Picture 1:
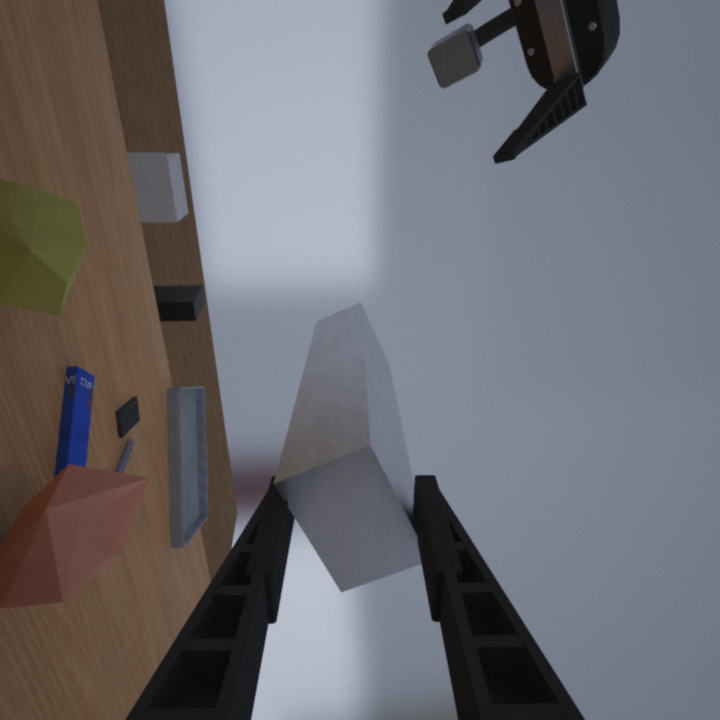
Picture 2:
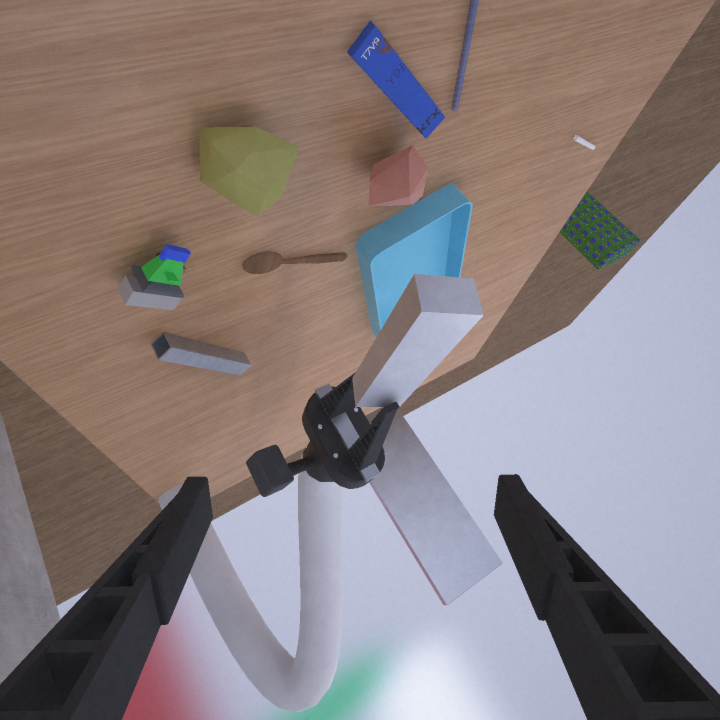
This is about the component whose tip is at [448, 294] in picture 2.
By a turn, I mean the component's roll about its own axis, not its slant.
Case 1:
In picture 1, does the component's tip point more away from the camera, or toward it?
away
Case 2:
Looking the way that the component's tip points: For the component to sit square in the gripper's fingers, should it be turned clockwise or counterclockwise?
clockwise
